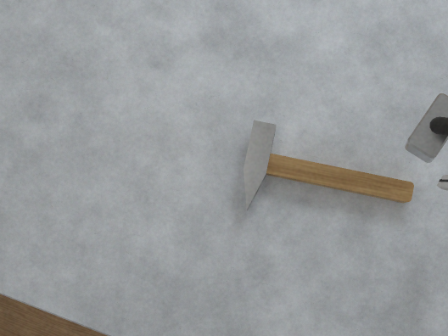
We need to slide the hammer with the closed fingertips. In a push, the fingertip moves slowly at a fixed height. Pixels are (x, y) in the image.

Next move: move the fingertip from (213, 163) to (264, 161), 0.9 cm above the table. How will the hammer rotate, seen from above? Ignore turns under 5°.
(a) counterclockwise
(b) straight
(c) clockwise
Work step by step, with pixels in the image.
In the image, it goes mostly right.
The center of mass is at (265, 160).
The push's line passes through the center of mass.
Pushing right, through the center of mass, slides it with almost no turn.
Answer: b
